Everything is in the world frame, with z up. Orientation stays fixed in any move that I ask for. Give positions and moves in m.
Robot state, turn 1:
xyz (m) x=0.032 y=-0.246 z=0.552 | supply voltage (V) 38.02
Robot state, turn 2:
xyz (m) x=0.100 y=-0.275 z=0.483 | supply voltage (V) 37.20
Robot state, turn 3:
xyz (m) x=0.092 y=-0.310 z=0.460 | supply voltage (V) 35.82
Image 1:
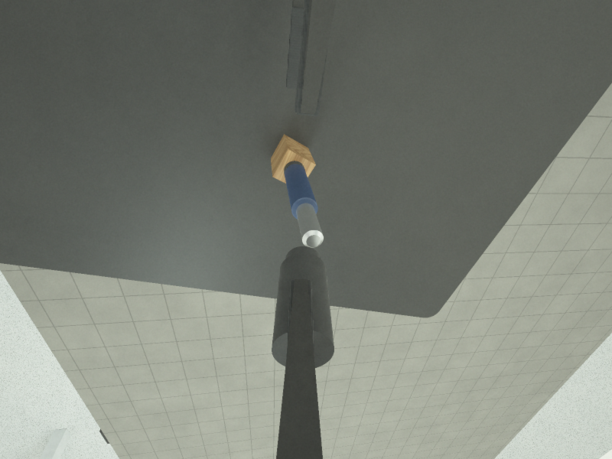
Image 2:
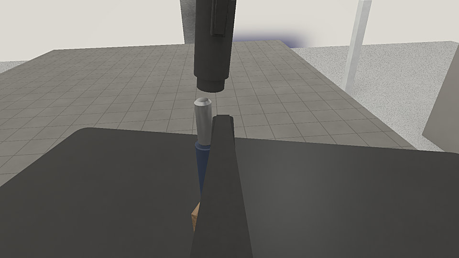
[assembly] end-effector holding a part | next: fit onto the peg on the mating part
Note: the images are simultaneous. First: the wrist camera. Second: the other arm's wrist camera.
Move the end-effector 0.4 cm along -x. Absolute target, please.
x=0.088 y=-0.310 z=0.460
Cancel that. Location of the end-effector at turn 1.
x=0.032 y=-0.246 z=0.552
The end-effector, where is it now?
x=0.092 y=-0.310 z=0.460
